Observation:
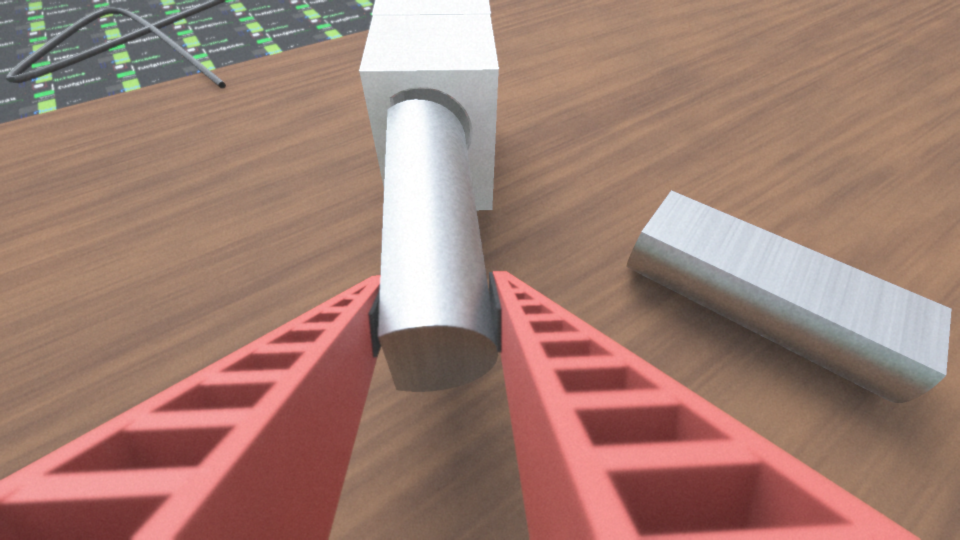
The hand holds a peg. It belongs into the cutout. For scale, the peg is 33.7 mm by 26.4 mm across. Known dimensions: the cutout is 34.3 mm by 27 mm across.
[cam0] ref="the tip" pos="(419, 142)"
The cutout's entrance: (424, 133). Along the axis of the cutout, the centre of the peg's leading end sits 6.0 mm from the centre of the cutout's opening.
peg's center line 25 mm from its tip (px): (421, 186)
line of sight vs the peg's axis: 35°
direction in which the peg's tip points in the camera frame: [-0.11, -0.77, 0.62]
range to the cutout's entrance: 17.3 cm
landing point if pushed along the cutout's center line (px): (420, 132)
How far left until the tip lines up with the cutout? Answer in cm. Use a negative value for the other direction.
-0.2
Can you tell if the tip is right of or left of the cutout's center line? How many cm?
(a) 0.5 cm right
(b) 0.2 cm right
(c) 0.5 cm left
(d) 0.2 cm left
d
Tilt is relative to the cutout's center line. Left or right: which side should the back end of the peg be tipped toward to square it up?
Left
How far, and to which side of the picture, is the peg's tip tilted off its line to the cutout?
3° to the left
